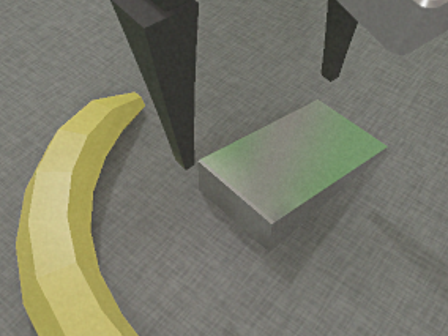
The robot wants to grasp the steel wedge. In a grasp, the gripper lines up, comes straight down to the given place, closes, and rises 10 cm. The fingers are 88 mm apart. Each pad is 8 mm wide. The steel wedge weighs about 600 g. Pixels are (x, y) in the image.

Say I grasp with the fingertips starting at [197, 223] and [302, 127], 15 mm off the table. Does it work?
No
